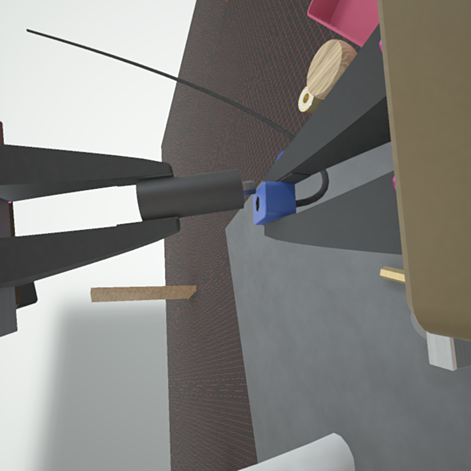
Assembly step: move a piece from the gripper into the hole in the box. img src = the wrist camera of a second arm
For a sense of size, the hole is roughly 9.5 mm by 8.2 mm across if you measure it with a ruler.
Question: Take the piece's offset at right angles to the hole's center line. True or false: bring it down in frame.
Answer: True

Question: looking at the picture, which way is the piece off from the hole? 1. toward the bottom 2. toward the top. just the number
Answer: 2

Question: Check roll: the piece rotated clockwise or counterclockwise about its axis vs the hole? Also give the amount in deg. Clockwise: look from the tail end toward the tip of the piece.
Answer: Can't tell exactly from this view: somewhere between 7° clockwise and 25° counterclockwise. I'd look again from closer, or from another side.

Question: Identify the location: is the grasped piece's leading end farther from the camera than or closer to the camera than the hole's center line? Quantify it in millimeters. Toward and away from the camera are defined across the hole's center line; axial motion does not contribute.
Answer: Can't tell exactly from this view: somewhere between 3.0 mm farther and 13.0 mm farther. A closer look or another angle would help.

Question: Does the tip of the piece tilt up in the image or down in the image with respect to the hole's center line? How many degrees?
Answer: Up, 9°
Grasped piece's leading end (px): (254, 187)
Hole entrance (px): (257, 204)
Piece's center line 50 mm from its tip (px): (166, 198)
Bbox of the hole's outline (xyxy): [255, 195, 259, 212]
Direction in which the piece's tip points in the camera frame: [0.98, -0.16, 0.14]

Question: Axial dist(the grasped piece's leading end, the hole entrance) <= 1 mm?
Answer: Yes
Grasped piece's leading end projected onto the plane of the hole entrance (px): (255, 187)
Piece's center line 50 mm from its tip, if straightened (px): (165, 184)
